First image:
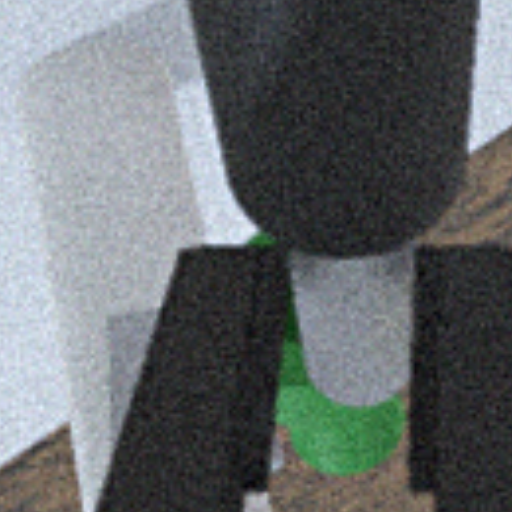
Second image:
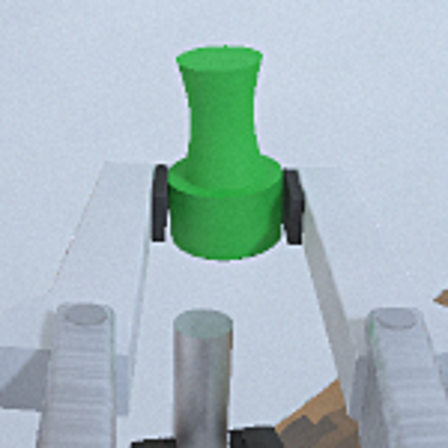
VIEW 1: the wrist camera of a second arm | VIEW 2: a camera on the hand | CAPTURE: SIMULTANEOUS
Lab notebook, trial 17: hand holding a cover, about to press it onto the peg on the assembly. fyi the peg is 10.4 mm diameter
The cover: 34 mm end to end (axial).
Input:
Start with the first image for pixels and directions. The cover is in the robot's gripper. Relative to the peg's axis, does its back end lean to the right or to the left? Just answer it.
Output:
Right
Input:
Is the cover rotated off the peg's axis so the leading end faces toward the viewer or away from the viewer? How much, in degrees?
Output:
Away, 4 degrees
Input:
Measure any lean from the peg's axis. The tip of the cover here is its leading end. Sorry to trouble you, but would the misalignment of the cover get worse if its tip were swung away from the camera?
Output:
Yes
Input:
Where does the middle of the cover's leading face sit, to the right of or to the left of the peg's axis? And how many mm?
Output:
Left, 4.5 mm
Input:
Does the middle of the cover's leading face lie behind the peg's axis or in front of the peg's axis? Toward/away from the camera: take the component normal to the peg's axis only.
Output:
Behind
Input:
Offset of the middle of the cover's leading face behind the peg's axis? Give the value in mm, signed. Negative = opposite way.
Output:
12.1
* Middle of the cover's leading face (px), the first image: [308, 296]
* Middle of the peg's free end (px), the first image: [359, 354]
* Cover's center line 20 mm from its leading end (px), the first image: [332, 373]
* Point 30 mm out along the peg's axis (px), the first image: [366, 451]
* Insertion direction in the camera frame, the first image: [0.04, -0.49, -0.87]
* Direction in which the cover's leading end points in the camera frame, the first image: [-0.05, -0.54, -0.84]
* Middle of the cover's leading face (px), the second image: [226, 233]
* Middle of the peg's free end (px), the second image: [203, 323]
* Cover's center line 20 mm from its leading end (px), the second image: [222, 133]
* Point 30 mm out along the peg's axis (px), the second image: [208, 164]
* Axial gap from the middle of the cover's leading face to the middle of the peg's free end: 12.2 mm
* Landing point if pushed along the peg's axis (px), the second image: [224, 291]
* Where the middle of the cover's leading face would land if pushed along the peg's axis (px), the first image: [301, 246]
